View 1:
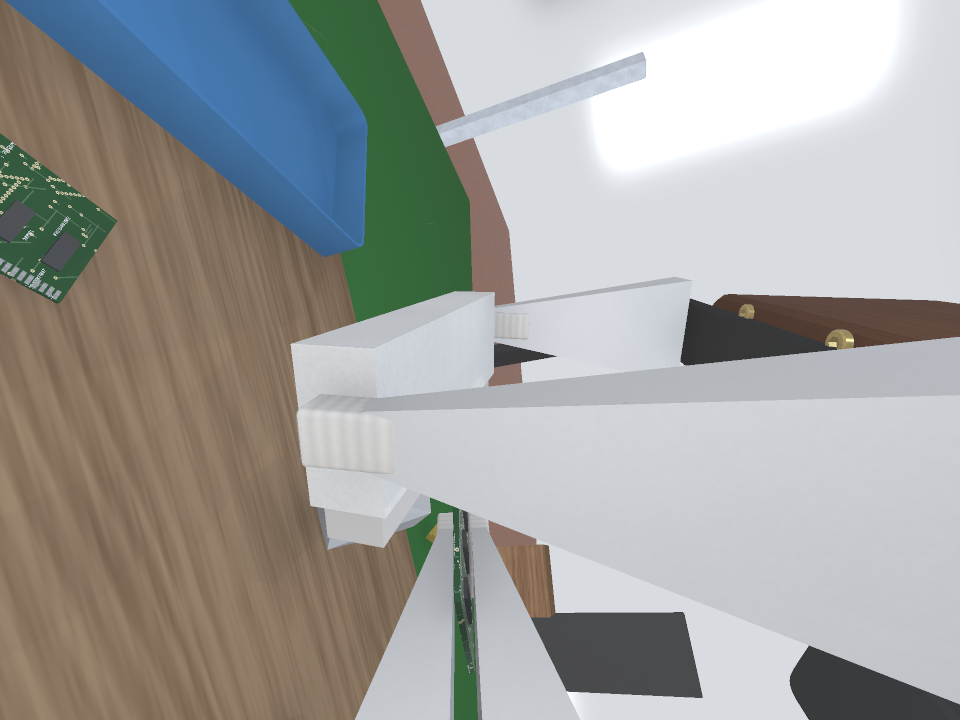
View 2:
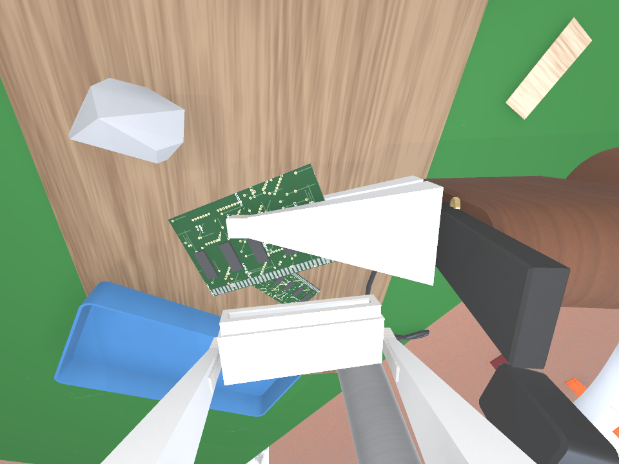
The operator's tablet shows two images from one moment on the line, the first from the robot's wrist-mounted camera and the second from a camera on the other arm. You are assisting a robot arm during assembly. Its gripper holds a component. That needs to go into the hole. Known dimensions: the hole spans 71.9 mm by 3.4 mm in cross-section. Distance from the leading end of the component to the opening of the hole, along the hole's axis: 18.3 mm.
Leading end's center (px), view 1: [455, 479]
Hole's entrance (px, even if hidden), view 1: [434, 441]
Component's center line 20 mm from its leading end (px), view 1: [461, 519]
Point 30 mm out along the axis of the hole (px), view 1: [437, 538]
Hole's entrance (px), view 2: [302, 307]
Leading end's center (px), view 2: [275, 278]
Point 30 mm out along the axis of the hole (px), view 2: [300, 251]
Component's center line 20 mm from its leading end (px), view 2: [257, 241]
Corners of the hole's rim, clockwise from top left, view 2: [229, 313], [369, 298], [371, 301], [228, 317]
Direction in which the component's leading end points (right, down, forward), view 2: [0.37, 0.88, 0.30]
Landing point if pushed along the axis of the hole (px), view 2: [278, 311]
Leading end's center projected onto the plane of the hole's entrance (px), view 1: [454, 423]
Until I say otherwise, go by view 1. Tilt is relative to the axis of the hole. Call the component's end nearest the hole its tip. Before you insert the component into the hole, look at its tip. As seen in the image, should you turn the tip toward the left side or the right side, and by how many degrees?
The right side, 6 degrees
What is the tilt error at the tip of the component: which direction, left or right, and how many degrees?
Left, 6°
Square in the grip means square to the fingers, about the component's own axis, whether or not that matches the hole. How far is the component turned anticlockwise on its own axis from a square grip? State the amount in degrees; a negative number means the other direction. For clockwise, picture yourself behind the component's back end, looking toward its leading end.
-1
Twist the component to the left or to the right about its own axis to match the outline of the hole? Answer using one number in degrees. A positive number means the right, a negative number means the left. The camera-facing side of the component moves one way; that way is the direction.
-17
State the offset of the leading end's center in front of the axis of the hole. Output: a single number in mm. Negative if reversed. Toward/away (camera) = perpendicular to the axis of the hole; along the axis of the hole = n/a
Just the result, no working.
-11
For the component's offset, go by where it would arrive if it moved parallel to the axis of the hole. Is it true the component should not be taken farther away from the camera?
Yes
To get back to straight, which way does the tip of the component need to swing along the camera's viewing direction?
Away from the camera
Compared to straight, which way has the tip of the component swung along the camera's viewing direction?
Toward the camera
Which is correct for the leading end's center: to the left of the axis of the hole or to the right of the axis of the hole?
Right
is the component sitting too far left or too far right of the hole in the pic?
too far right
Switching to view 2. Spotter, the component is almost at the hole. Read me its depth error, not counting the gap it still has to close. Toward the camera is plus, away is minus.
+2 mm
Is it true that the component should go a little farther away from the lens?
Yes
